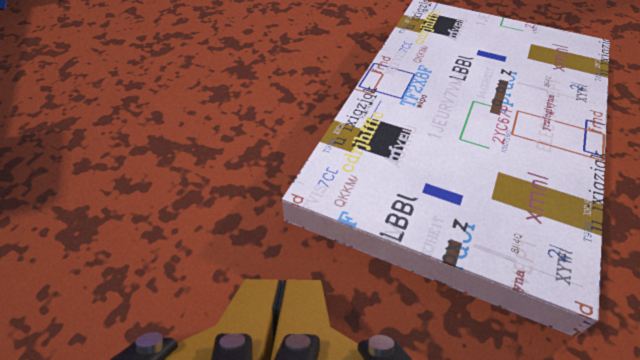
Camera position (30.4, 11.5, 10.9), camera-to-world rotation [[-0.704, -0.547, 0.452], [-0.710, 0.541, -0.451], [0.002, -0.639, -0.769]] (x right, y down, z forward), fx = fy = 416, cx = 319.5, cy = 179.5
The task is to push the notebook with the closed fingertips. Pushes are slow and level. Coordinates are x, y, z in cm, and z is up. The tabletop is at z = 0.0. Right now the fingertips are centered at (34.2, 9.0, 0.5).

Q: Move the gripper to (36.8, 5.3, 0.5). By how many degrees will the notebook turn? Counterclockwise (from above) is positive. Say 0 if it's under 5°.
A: -11

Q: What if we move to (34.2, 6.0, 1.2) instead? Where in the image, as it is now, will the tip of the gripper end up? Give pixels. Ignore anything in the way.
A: (362, 219)

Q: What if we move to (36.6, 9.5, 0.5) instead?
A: (214, 256)

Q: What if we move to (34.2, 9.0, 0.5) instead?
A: (282, 302)

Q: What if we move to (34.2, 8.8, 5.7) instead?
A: (272, 166)
